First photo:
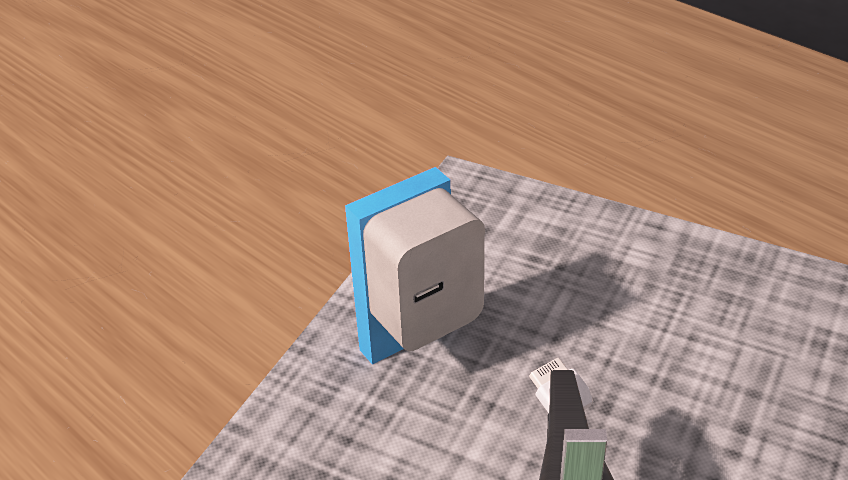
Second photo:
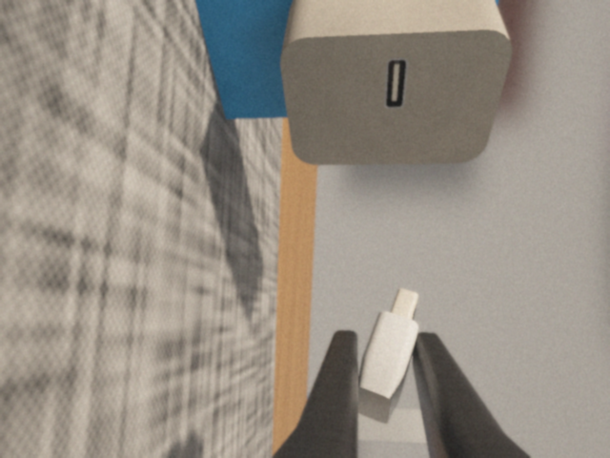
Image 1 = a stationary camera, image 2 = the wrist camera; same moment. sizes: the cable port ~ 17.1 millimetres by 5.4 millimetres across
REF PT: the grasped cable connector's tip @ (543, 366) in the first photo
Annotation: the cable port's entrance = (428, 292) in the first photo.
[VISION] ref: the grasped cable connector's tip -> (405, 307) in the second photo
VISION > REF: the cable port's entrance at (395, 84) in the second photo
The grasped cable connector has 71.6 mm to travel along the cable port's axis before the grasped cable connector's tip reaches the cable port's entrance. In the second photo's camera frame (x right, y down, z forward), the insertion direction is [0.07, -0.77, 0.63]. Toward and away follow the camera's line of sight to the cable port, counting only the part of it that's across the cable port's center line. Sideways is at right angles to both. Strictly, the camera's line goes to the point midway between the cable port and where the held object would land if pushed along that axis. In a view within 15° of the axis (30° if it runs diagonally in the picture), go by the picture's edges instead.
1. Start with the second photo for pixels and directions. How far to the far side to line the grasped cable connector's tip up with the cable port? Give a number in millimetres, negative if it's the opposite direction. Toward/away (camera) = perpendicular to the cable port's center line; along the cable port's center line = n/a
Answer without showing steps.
-15

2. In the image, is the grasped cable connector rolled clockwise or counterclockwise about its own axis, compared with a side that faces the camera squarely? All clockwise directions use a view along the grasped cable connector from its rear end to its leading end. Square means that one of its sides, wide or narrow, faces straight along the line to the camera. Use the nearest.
Counterclockwise

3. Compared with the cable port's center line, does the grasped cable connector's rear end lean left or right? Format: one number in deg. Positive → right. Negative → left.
-19
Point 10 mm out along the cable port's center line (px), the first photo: (440, 303)
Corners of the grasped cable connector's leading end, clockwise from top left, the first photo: (530, 372), (559, 356), (556, 361), (528, 376)
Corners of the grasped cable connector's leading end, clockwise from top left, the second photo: (398, 286), (418, 293), (412, 326), (394, 320)
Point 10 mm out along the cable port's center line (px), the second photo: (397, 103)
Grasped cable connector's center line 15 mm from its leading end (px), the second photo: (387, 362)
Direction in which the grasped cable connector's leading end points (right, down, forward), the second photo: [0.40, -0.73, 0.55]
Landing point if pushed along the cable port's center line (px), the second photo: (392, 122)
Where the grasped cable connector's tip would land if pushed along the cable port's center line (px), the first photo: (453, 280)

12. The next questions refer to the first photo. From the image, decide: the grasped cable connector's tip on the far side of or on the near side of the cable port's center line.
Far side

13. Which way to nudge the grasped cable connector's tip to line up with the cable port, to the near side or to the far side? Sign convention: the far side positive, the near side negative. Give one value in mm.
-8

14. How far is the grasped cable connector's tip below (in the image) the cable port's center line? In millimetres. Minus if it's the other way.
-13

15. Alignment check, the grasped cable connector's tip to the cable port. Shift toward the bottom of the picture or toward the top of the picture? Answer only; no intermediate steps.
Down
